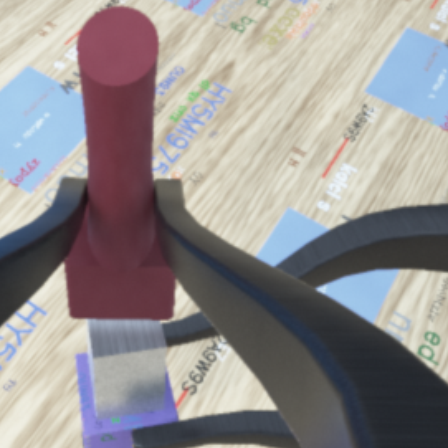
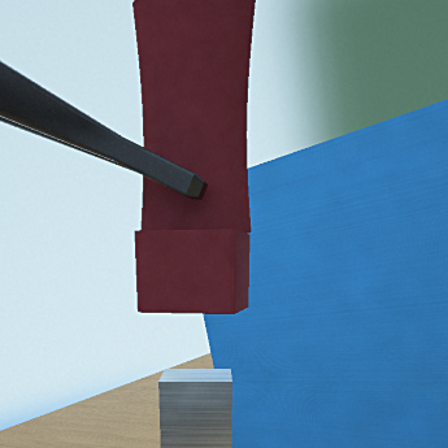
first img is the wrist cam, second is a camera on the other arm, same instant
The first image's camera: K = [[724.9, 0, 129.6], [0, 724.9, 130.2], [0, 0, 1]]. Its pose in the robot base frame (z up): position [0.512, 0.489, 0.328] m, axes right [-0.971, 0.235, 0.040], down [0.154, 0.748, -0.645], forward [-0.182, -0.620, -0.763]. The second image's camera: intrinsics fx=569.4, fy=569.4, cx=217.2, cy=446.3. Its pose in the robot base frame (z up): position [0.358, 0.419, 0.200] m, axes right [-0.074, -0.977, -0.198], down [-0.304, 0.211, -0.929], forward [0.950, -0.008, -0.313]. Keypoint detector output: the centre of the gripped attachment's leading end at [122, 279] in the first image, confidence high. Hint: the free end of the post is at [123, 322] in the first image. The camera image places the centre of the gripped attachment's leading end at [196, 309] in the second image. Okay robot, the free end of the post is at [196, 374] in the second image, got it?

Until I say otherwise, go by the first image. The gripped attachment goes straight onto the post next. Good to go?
Not yet. Twist the gripped attachment 11 degrees counterclockwise, as seen from its back end. Then push it straight on.
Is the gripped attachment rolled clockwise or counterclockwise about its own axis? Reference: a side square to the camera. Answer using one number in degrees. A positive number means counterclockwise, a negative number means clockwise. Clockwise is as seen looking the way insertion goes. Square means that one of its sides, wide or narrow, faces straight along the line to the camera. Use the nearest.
-3
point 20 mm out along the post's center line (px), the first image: [122, 262]
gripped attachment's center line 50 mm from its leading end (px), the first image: [118, 86]
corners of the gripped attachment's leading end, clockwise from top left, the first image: [76, 241], [172, 242], [174, 321], [68, 319]
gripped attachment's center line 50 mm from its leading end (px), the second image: [193, 53]
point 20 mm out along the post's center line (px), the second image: [195, 286]
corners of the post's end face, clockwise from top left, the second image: [165, 368], [230, 368], [232, 381], [158, 381]
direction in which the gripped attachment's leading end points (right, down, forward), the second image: [0.00, 0.95, 0.30]
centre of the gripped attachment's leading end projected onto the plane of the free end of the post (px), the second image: [196, 374]
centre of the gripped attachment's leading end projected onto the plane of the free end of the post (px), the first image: [123, 321]
